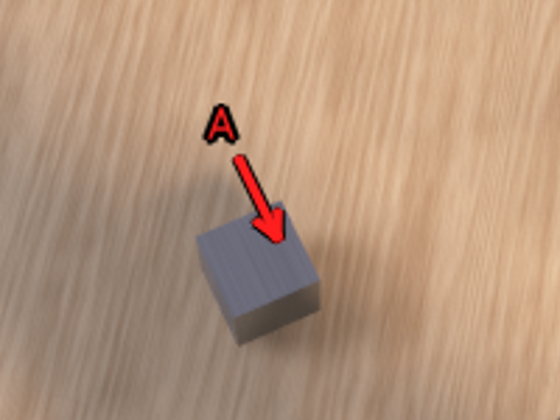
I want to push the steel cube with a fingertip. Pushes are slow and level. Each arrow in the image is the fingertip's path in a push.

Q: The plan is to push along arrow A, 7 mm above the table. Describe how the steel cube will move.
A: It slides, and turns clockwise by about 30° (seen from above).
